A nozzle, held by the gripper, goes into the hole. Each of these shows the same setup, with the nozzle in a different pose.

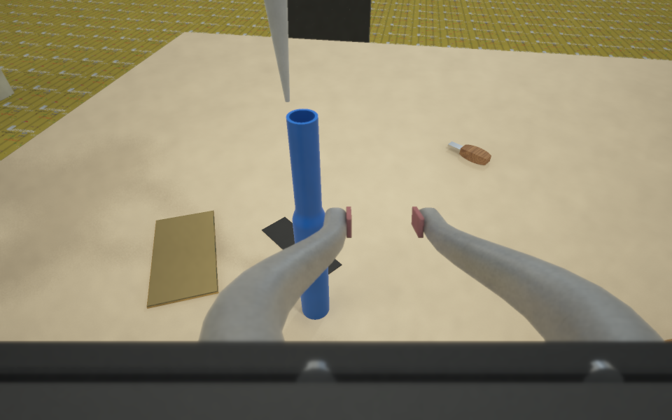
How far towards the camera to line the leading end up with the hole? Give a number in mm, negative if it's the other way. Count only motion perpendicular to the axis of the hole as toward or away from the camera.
-2.5
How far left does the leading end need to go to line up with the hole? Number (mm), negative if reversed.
-5.9
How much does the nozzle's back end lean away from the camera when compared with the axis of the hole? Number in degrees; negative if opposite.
0
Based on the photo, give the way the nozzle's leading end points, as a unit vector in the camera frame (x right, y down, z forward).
[0.02, 0.75, 0.66]
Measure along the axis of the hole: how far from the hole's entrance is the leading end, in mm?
9.0 mm

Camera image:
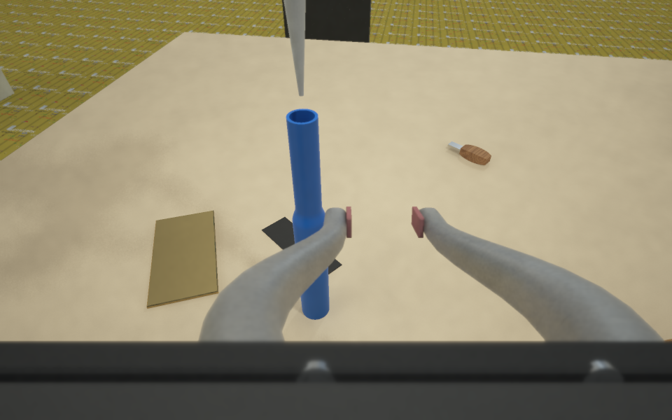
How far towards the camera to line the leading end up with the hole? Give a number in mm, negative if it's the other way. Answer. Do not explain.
0.2
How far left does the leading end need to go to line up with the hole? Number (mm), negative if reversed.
0.3
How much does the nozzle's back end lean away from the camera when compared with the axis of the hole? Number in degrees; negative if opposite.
0
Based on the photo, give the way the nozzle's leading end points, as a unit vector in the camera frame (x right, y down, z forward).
[0.00, 0.76, 0.65]
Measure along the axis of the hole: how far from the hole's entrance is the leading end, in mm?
10.2 mm

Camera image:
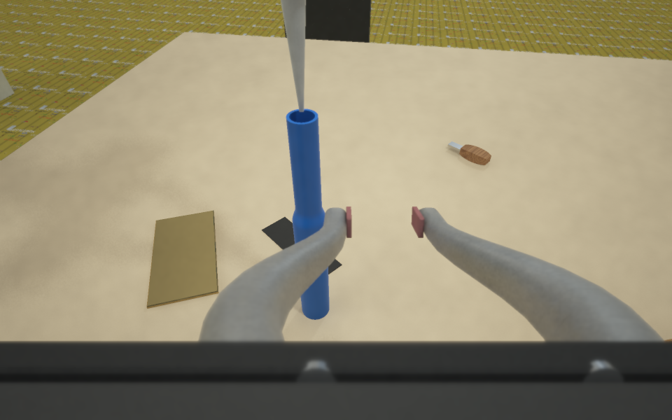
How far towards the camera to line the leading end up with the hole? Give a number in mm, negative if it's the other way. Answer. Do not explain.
-0.2
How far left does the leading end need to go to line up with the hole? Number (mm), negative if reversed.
-0.1
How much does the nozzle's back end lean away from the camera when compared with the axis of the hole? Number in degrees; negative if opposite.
0
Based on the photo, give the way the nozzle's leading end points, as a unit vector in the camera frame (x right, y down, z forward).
[0.00, 0.76, 0.65]
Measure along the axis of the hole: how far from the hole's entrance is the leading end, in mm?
2.7 mm

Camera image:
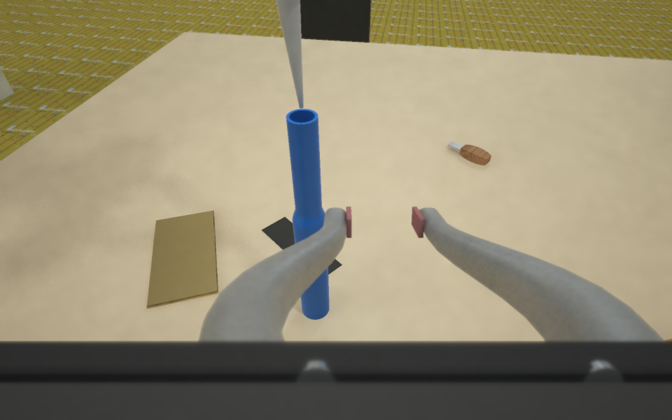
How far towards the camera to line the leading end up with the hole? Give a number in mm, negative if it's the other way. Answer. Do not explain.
8.4
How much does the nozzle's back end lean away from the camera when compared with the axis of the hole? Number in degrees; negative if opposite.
0
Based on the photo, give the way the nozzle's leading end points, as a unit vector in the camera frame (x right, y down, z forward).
[0.05, 0.75, 0.66]
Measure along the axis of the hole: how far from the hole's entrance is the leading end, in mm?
0.2 mm

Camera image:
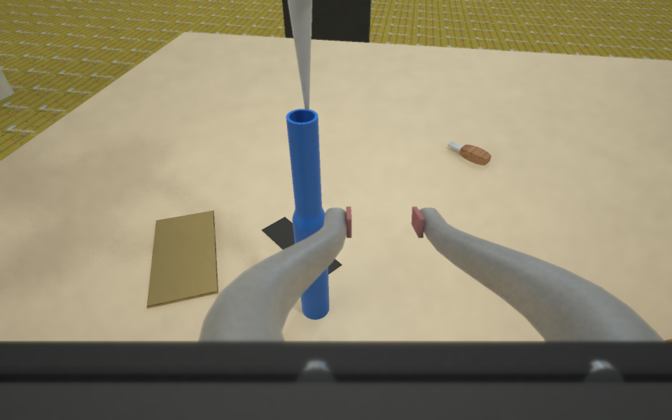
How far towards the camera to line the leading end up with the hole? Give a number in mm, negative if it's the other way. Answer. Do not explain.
2.0
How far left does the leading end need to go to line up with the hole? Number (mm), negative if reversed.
2.5
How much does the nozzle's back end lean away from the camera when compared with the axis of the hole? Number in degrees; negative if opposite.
0
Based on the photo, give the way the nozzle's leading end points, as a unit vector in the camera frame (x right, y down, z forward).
[0.00, 0.76, 0.65]
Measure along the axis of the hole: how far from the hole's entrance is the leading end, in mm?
2.4 mm

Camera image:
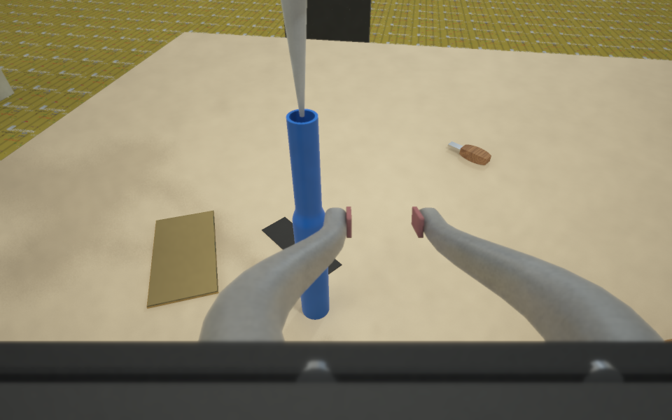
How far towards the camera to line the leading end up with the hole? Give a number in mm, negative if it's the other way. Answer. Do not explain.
0.0
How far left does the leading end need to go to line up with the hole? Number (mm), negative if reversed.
0.0
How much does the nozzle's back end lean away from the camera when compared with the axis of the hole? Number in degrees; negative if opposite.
0
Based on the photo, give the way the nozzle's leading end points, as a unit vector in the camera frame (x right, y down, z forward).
[0.00, 0.76, 0.65]
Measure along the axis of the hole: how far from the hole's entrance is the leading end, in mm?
0.1 mm

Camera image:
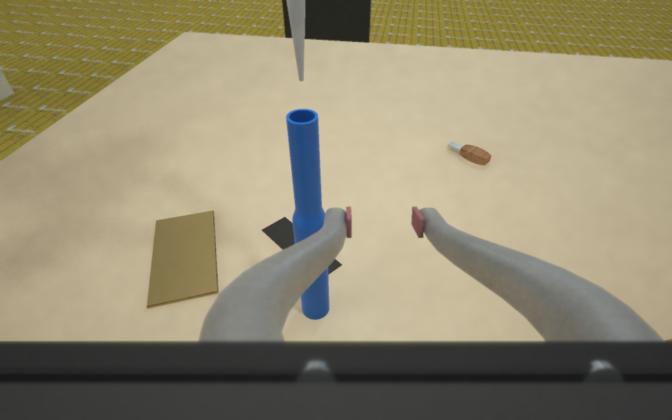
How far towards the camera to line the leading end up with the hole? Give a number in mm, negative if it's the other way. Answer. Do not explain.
7.2
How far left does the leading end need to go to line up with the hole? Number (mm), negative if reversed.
0.8
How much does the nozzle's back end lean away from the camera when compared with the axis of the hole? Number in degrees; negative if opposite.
0
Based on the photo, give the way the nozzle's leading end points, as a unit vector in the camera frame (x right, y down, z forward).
[0.00, 0.76, 0.65]
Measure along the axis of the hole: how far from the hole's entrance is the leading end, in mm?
14.0 mm

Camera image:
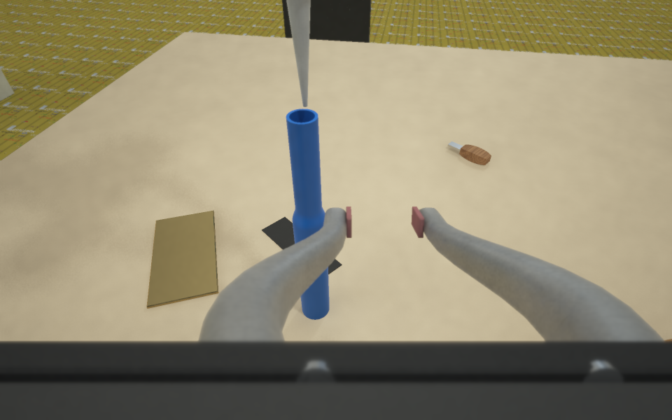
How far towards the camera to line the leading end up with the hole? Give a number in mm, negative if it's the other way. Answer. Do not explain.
4.0
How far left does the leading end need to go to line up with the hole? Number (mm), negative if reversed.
1.8
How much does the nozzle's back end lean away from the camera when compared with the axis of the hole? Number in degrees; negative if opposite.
0
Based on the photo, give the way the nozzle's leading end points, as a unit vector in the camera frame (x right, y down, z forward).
[0.00, 0.76, 0.65]
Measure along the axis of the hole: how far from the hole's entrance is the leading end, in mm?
3.0 mm
